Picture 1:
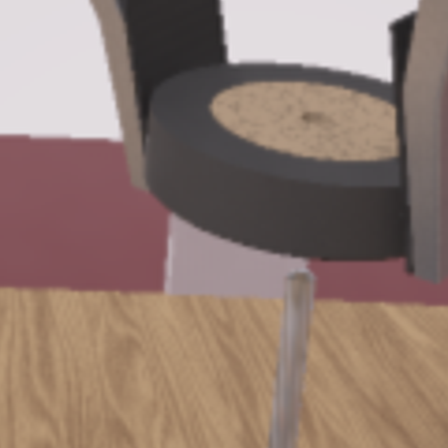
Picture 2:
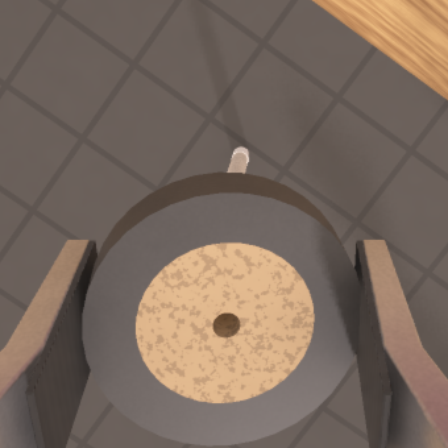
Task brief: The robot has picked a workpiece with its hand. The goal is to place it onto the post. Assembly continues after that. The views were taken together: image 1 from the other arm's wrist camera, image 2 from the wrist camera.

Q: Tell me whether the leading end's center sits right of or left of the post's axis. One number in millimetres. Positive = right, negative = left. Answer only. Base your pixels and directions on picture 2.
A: 4
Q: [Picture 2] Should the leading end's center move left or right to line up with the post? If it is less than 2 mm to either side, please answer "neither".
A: Left
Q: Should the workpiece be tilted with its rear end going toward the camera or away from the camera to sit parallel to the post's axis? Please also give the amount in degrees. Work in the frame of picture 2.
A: Toward, 4 degrees
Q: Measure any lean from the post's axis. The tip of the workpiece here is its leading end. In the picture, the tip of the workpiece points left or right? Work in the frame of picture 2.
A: left
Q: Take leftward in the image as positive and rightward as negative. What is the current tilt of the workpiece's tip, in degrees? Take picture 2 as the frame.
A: 9°
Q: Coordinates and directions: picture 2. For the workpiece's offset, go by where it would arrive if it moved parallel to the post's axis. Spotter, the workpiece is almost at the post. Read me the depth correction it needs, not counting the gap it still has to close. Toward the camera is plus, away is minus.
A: +4 mm
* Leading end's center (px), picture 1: (306, 190)
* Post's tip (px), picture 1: (302, 270)
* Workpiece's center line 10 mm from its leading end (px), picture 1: (315, 133)
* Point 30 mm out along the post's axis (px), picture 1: (321, 95)
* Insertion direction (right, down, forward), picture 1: [-0.10, 0.92, 0.37]
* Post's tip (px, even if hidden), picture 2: (215, 248)
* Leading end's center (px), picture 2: (222, 293)
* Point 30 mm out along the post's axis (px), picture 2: (201, 300)
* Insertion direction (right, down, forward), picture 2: [0.00, -0.13, 0.99]
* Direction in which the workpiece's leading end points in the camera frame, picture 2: [-0.14, -0.24, 0.96]
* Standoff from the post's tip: 15 mm
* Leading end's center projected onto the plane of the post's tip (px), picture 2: (227, 267)
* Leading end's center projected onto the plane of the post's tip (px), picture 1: (296, 278)
